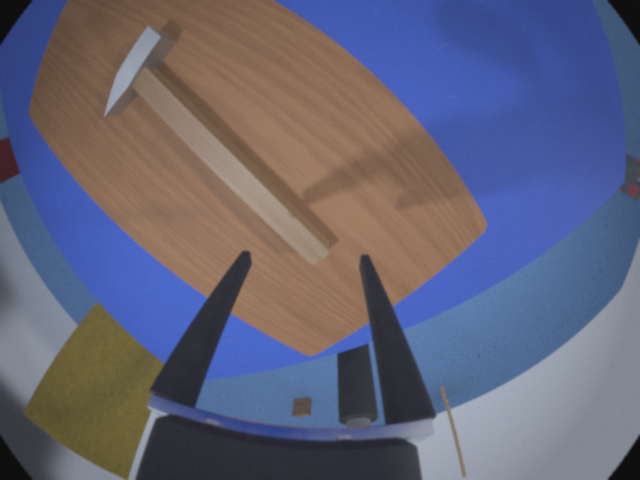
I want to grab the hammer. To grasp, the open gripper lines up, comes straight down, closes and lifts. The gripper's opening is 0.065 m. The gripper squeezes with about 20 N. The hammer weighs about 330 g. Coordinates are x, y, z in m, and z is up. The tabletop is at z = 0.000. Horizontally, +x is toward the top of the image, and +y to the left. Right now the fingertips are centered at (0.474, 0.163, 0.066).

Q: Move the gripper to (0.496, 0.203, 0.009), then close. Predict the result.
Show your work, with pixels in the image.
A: Open fingertips: (222, 195) and (300, 194)
Their height above the table: 0.009 m
Way in: clear.
The fingers overlap it by 0.008 m from their tips.
Width at the pads: 0.036 m
Once gripped, the pads press on it about 25° from head-on.
Weight: about 330 g
Center of mass: (148, 78), 0.147 m horizontally from the middle of where it's gripped
That's more twist than the pads can resist.
Answer: It swings in the fingers, since they grip too far from its center of mass.

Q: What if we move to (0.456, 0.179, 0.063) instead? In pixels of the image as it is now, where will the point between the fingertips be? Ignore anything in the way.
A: (281, 279)

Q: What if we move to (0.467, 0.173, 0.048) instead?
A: (291, 252)

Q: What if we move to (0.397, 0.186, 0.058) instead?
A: (281, 329)

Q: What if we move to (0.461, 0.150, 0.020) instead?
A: (327, 240)

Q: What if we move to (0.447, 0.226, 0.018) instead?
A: (238, 253)

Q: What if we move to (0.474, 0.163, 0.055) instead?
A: (305, 250)

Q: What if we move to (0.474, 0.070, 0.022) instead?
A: (426, 229)

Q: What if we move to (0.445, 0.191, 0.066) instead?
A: (265, 293)
